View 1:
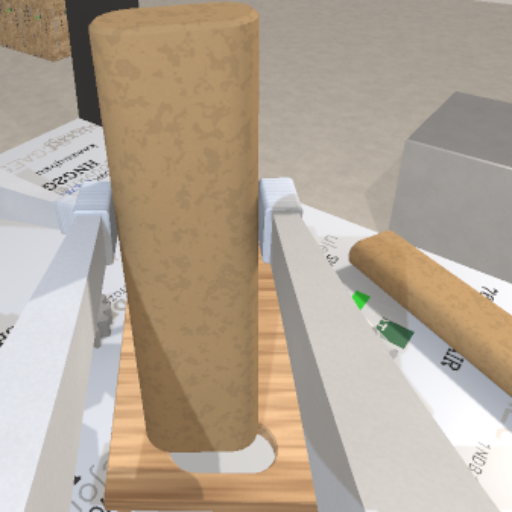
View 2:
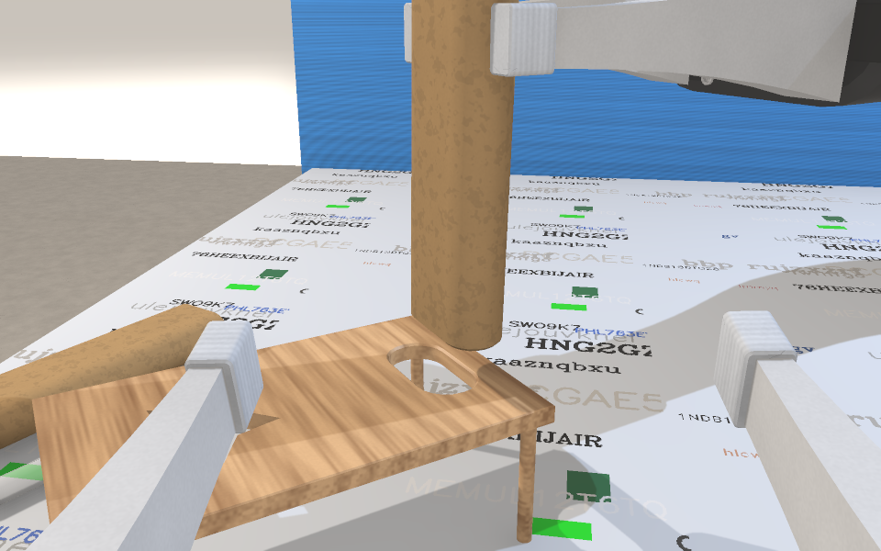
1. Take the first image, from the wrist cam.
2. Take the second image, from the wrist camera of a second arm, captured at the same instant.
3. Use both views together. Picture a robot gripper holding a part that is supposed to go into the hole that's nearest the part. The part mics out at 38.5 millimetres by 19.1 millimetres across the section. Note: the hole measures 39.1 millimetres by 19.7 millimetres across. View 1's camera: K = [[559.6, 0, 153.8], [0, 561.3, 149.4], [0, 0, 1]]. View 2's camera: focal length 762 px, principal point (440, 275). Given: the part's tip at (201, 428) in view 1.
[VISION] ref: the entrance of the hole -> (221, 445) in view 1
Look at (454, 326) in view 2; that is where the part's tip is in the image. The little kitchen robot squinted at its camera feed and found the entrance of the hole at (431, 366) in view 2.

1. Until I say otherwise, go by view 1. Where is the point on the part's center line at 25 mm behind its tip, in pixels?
(198, 378)

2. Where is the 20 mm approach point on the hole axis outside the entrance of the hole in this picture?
(222, 409)

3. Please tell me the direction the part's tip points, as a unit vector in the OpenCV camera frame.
[0.09, 0.88, 0.47]

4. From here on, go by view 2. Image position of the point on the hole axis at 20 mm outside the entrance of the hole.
(430, 311)

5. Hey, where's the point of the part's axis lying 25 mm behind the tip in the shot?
(456, 253)

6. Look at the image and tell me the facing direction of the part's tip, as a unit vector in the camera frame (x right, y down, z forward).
[-0.02, 0.93, 0.37]

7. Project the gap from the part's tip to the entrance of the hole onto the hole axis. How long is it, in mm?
16.4 mm

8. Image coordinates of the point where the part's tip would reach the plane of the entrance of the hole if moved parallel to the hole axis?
(454, 372)

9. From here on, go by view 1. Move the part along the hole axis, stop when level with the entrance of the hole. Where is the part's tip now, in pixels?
(201, 457)

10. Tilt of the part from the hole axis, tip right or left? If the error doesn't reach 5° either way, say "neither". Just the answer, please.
neither

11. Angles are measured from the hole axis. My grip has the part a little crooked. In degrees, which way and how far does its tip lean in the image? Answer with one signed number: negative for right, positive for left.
-2°

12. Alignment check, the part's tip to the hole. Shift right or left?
right

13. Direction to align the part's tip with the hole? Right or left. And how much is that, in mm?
7.1 mm right

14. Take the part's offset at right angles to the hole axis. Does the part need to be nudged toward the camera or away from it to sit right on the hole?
Away from it
